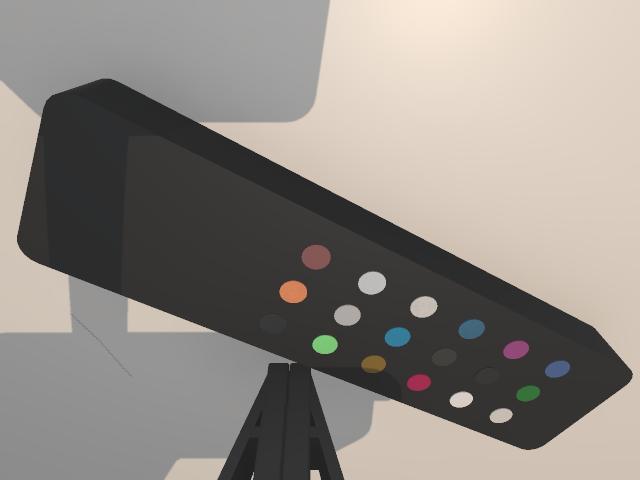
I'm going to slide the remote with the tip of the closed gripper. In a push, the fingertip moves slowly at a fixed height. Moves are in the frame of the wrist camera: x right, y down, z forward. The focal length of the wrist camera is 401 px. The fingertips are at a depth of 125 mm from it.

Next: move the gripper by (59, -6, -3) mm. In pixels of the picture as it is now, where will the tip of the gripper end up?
(484, 363)

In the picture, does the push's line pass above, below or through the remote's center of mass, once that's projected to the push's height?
Below it

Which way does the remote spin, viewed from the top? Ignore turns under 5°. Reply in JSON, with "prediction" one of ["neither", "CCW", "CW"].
{"prediction": "CCW"}

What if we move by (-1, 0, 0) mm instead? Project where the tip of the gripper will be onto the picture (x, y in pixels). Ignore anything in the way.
(287, 379)

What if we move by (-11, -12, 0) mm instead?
(255, 341)
